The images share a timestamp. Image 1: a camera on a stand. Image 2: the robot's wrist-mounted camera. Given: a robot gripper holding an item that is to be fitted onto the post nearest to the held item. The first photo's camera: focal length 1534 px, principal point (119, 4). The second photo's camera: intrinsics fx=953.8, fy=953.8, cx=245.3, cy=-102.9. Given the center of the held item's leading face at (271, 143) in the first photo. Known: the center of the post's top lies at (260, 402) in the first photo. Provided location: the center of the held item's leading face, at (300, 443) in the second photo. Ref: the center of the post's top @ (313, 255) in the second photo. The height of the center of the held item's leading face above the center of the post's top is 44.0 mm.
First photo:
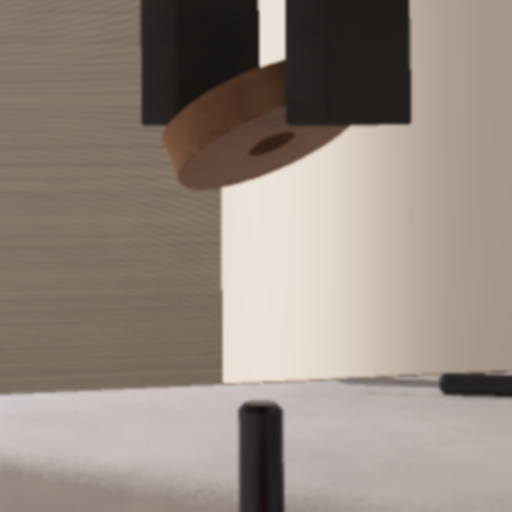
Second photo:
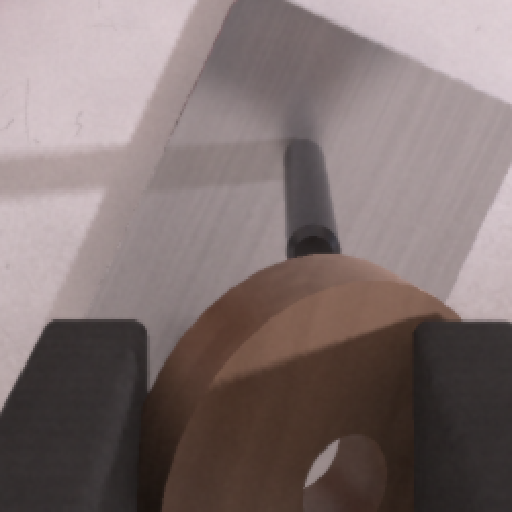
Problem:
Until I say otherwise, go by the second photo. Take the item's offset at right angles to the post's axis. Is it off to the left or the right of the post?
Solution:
left
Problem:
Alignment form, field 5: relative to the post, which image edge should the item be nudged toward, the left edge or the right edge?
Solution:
Right edge
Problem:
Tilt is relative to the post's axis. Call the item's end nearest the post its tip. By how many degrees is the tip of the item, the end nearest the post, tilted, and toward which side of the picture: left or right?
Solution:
29° to the left
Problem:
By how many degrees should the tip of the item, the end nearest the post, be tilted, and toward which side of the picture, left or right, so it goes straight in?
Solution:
29° to the right
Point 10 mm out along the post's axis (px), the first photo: (260, 343)
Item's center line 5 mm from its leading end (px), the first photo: (260, 118)
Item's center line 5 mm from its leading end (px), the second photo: (329, 471)
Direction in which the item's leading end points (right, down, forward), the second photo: [-0.46, 0.02, 0.89]
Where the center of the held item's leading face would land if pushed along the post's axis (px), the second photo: (292, 256)
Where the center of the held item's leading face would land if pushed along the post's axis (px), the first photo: (274, 405)
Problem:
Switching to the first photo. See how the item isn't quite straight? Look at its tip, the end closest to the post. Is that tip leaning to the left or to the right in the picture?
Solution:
Right
